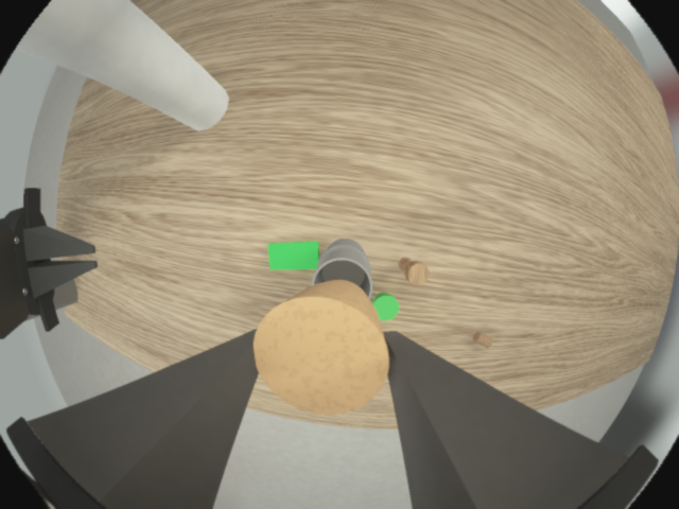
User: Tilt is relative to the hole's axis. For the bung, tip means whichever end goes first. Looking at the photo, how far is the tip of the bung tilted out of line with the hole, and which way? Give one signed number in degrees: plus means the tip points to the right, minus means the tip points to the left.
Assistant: 5°
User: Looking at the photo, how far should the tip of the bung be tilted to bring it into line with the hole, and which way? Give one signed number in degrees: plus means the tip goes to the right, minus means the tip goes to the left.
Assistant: -5°
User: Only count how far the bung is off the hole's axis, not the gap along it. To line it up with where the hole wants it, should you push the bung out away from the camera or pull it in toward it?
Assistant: Push out
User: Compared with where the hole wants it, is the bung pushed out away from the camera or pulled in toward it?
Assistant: Pulled in
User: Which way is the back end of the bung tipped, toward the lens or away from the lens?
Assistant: Toward the lens
